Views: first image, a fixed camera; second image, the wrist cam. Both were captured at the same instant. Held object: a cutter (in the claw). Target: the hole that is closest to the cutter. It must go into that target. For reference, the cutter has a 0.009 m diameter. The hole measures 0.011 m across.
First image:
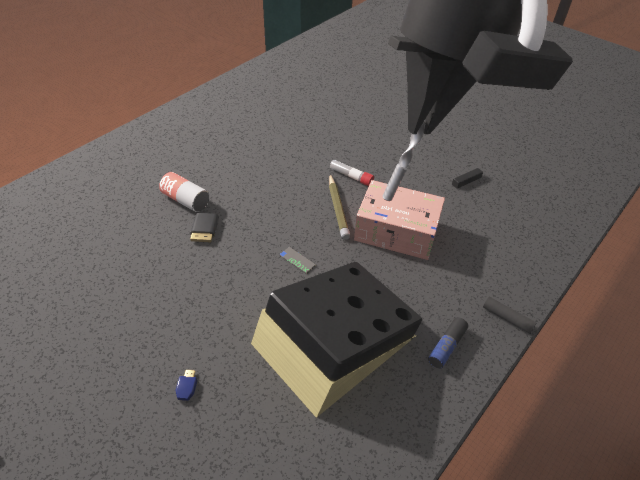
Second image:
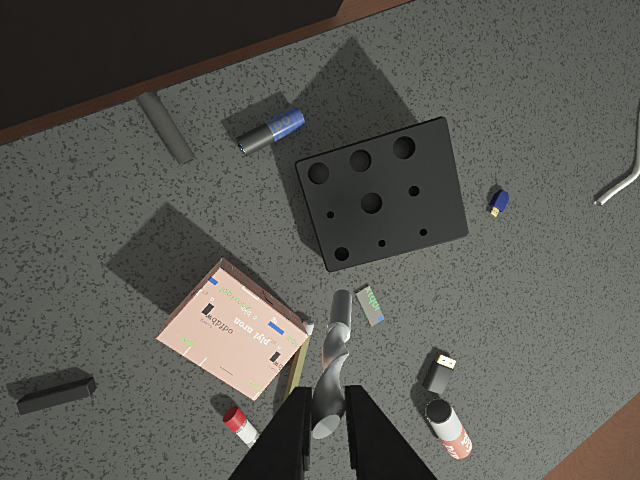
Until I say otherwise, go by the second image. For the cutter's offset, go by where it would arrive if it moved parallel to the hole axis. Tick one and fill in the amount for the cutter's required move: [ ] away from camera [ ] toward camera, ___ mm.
Away from camera, 1.6 mm
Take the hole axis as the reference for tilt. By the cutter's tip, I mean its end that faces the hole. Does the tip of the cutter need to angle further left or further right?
Further left
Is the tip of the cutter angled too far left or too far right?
Too far right
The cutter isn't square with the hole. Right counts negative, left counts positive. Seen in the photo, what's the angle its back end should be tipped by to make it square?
-4°
